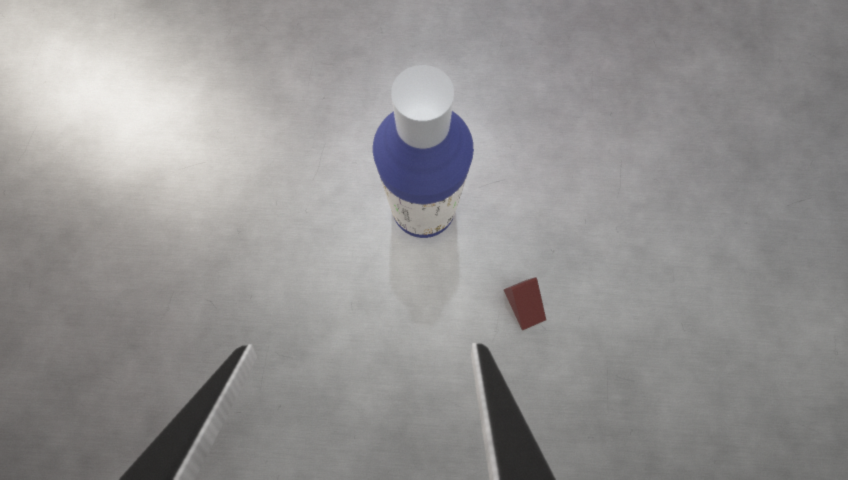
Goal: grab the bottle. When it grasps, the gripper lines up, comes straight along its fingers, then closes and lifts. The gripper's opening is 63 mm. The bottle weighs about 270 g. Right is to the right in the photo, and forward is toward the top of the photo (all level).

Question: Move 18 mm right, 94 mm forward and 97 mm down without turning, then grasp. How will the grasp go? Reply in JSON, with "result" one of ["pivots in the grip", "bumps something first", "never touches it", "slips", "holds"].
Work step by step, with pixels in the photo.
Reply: Open fingertips: (376, 177) and (473, 177)
Their height above the table: 98 mm
Way in: clear.
The fingers overlap it by 27 mm from their tips.
Width at the pads: 56 mm
Once gripped, the pads press on it about 20° from head-on.
Weight: about 270 g
Center of mass: (423, 178)
The pads can hold that.
Answer: {"result": "holds"}

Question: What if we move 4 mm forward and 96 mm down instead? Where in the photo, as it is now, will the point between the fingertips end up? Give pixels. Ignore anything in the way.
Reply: (394, 320)
